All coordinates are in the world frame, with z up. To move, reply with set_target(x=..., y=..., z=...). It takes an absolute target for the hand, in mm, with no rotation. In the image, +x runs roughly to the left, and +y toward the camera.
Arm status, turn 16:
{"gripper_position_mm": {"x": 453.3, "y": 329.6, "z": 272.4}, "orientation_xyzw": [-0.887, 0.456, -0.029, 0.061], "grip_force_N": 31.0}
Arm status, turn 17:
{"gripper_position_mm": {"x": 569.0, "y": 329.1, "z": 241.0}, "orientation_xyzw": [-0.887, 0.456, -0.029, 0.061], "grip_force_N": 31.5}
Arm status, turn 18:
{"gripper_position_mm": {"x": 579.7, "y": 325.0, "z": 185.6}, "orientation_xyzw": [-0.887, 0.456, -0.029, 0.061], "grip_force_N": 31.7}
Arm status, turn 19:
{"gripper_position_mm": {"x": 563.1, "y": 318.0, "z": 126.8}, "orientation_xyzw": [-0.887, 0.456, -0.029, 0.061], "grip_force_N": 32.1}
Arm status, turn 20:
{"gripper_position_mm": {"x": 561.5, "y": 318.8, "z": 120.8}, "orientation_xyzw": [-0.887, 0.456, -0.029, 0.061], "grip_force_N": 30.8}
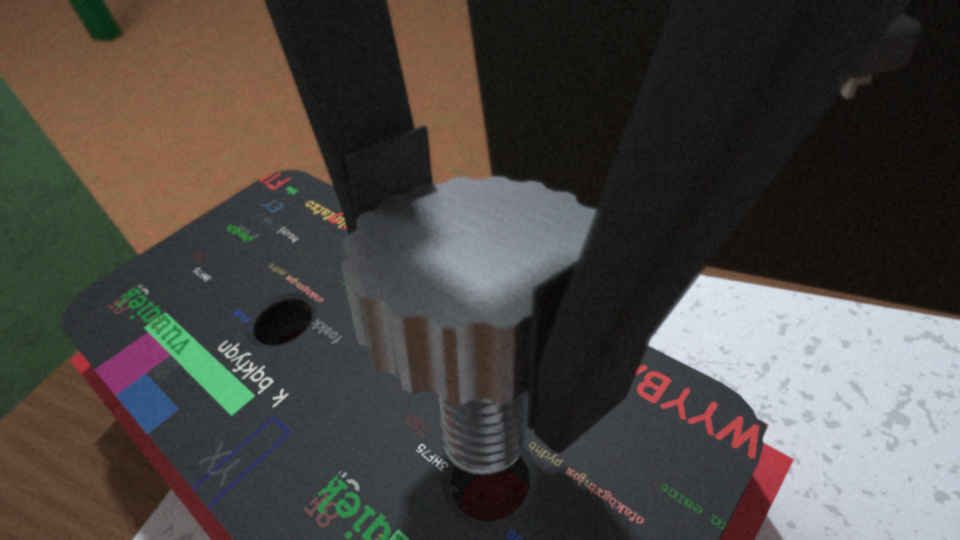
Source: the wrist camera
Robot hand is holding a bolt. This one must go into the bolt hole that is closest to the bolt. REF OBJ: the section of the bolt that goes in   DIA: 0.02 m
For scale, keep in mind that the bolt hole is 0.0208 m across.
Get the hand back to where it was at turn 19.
set_target(x=563.1, y=318.0, z=126.8)
